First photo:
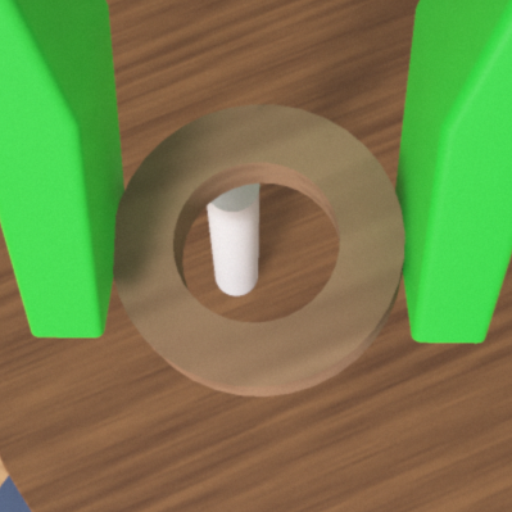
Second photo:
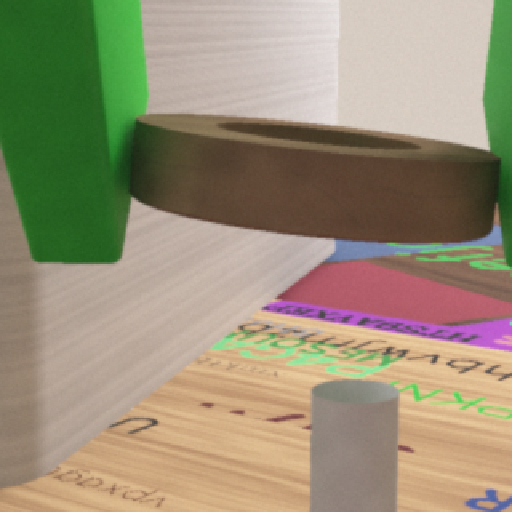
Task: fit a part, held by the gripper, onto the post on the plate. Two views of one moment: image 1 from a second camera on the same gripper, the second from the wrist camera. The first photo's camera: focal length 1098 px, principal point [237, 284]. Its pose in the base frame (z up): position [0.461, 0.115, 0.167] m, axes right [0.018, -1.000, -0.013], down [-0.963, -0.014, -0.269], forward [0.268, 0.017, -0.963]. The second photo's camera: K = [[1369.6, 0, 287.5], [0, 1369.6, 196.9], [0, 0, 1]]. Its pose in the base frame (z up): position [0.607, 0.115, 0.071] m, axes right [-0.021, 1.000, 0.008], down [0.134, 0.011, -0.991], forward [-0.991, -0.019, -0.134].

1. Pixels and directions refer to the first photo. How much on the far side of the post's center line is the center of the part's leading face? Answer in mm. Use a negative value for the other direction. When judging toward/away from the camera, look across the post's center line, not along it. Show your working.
The first photo: bottom at [261, 258], post at [232, 186]
The second photo: bottom at [310, 211], post at [355, 391]
Let g be the gap along the axis, d the offset away from the first photo's camera, and s the offset to the right in the first photo
s ≈ 3.2 mm
In the first photo it looks -7.8 mm out along the axis: 0.35 g + 0.93 d - 0.03 s = -7.8
In the second photo it looks 14.6 mm out along the axis: 0.96 g - 0.27 d - 0.02 s = 14.6
Solving: g = 11.7 mm, d = -12.7 mm
Answer: -12.7

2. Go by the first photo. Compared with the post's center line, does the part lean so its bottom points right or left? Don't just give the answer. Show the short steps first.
Bottom at [261, 258]
10 mm back along its center line: [252, 229]
If it were straight, that would be at [262, 228]
The difference has a component of 10.0 px left
At about 10.22 px/mm, that's 10.0 / 10.22 = 1.0 mm
Its top leans asin(1.0 / 10) = 6° that way, so its bottom points right
Answer: right

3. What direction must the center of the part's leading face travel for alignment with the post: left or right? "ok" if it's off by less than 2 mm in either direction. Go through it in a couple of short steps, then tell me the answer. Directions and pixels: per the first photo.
Bottom at [261, 258], post at [232, 186]
Gap along the axis ≈ 11.7 mm
Pushed straight on, it lands at [260, 287]
Its miss has a component of 26.6 px right
Scale that way ≈ 8.45 px/mm
Offset = 26.6 / 8.45 = 3.1 mm
Answer: left
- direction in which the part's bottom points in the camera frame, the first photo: [0.11, 0.25, 0.96]
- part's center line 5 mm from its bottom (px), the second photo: [316, 150]
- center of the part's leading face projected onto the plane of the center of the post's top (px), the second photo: [308, 349]
